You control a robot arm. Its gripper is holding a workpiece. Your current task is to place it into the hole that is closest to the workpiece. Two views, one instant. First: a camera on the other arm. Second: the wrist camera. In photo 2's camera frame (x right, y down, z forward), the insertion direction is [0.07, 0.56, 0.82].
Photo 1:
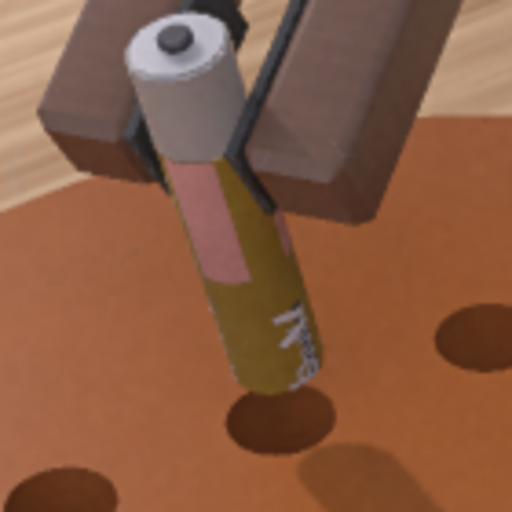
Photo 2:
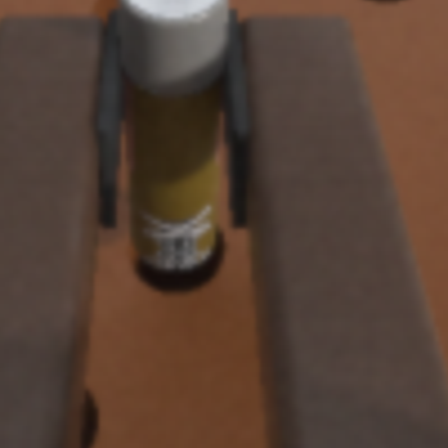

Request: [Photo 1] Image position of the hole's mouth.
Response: (281, 418)
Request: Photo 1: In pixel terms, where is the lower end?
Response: (279, 362)
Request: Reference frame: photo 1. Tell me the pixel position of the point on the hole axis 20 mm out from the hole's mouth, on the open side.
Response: (260, 278)
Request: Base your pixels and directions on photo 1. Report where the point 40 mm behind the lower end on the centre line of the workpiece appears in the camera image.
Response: (187, 76)
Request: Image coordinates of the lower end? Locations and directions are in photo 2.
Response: (173, 233)
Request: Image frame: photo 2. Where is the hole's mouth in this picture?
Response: (176, 247)
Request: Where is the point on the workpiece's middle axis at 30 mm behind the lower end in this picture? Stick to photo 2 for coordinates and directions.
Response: (173, 76)
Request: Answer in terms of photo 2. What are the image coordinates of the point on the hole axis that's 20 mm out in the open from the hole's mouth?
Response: (164, 174)
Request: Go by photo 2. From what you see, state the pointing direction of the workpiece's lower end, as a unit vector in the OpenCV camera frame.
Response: [0.00, 0.66, 0.75]
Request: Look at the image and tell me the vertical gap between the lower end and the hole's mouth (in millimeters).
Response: 7 mm
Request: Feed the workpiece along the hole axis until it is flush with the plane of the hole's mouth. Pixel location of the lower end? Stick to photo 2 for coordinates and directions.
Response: (177, 257)
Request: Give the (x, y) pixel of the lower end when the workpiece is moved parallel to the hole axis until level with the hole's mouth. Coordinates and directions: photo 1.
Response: (286, 411)
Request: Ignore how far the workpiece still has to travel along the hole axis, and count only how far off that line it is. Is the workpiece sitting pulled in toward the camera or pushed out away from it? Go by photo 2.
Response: Pulled in toward the camera, 1 mm.
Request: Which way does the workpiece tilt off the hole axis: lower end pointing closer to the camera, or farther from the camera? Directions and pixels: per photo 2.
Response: closer
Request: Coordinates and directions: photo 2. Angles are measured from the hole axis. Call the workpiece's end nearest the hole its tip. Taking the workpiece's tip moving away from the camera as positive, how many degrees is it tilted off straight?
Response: -6°
